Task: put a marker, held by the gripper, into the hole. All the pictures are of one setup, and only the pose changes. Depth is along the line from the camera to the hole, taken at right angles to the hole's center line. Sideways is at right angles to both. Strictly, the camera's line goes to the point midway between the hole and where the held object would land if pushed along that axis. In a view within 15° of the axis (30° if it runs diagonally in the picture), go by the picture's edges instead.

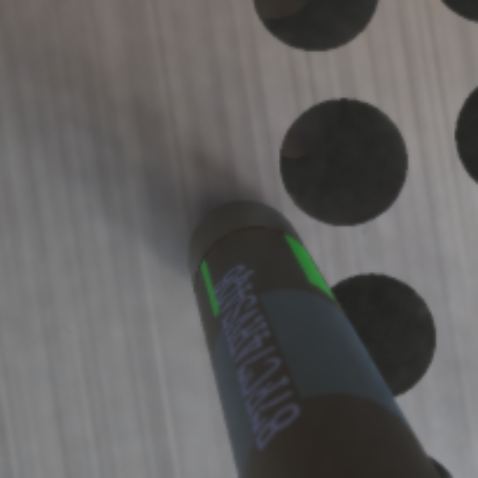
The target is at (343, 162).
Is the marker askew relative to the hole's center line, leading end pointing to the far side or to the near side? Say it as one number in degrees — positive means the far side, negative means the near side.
0
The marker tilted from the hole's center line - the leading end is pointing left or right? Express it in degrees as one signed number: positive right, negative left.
0
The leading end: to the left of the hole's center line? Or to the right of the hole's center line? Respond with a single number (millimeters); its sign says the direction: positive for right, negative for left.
-15.6
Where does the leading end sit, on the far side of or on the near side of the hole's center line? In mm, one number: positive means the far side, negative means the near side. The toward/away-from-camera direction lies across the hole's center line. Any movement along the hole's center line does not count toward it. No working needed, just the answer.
2.9
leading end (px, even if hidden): (244, 255)

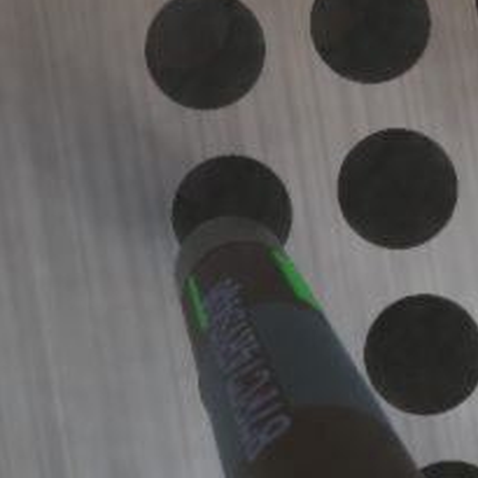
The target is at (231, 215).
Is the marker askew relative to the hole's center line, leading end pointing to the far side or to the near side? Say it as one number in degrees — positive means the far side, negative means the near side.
1
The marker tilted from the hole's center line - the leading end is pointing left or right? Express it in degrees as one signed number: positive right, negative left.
0
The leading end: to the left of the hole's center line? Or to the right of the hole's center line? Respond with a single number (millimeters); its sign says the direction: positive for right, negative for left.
-2.8
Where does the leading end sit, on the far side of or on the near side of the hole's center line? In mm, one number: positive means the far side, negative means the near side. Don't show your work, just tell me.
3.4
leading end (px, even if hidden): (230, 271)

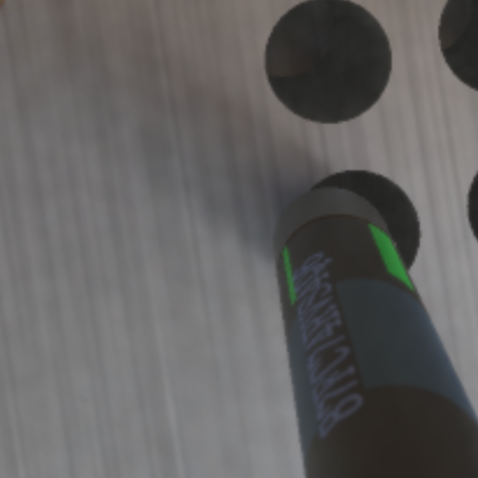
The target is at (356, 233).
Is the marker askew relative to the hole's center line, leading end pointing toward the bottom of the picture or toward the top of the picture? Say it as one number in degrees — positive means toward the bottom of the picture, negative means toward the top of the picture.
-1
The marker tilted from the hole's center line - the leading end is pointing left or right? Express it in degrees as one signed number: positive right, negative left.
5
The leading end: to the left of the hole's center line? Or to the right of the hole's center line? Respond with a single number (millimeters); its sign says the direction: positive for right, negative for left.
-3.6
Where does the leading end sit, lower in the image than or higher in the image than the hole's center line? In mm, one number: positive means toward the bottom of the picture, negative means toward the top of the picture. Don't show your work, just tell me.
0.3
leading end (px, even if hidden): (330, 242)

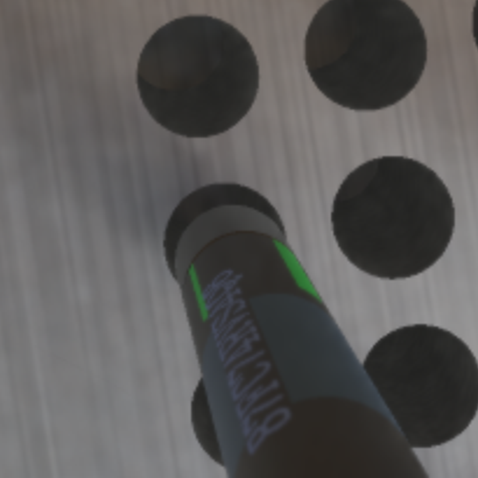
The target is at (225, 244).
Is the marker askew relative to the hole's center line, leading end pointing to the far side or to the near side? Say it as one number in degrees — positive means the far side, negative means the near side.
0
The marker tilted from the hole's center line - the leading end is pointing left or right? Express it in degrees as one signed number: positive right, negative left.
0
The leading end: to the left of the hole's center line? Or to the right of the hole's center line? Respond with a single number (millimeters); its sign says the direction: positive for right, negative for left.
0.0
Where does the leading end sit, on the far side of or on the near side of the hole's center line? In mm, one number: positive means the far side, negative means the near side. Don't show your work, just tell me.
0.0
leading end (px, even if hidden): (231, 260)

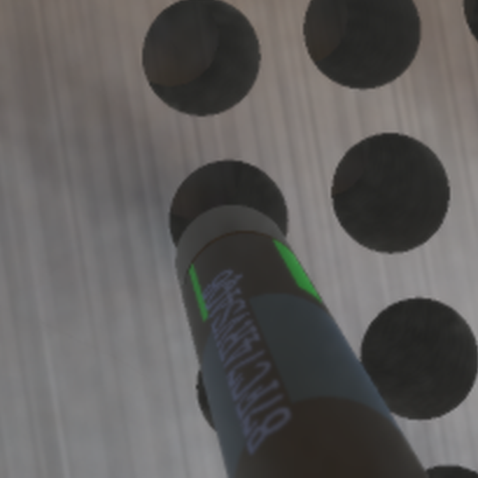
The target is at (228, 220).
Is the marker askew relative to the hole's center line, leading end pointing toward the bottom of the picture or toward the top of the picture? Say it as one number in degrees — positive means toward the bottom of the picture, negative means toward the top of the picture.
-3
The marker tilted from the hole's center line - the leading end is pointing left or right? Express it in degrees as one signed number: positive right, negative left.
2
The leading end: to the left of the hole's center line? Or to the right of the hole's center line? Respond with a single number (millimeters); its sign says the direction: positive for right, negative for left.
-1.3
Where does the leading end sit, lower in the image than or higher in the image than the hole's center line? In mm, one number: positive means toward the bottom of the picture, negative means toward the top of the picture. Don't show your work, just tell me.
2.4
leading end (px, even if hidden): (231, 260)

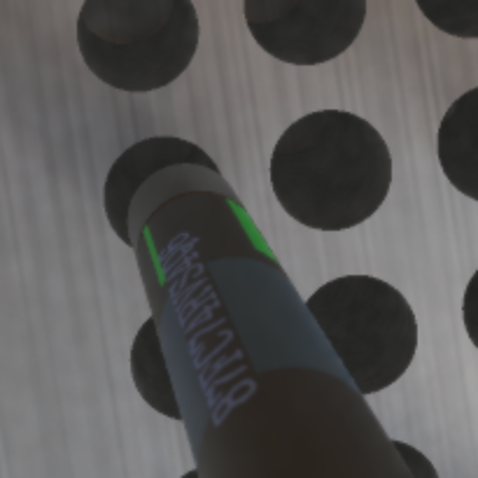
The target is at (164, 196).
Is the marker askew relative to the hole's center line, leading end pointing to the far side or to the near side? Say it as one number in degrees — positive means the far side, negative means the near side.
-1
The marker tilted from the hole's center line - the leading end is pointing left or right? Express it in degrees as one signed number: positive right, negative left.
-3
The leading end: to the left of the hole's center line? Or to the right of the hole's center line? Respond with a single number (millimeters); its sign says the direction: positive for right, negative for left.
1.5
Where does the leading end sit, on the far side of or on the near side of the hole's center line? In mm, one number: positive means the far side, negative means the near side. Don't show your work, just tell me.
0.7
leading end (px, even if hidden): (183, 218)

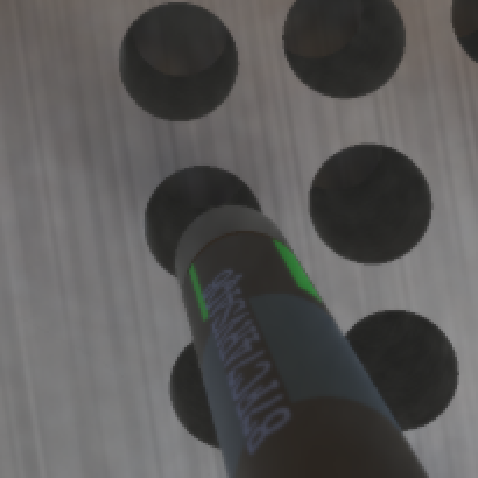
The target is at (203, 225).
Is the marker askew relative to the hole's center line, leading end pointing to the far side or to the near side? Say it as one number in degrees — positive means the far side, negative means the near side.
0
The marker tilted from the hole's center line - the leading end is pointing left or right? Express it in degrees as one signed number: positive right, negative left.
-5
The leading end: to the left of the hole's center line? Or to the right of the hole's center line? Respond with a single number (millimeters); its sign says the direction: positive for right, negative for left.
3.0
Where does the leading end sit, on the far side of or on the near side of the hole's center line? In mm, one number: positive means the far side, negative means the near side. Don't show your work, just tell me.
1.4
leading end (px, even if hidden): (231, 260)

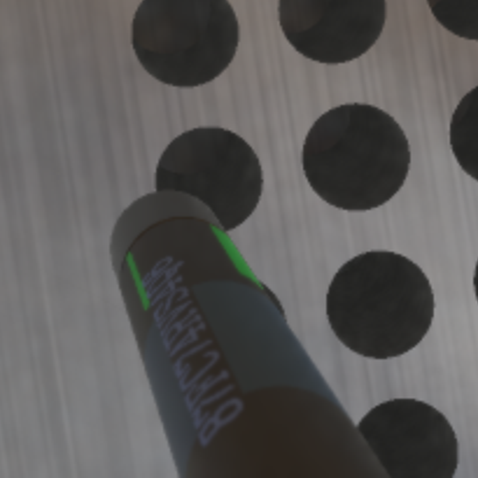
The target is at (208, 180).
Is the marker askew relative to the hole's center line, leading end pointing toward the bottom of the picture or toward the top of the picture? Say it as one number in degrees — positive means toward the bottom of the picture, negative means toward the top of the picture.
-1
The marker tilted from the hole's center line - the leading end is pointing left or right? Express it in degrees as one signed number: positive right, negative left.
-4
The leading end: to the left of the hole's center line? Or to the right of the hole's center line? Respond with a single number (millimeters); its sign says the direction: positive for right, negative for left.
-7.9
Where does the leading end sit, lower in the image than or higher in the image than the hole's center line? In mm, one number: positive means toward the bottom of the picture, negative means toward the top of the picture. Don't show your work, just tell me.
1.2
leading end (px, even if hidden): (166, 245)
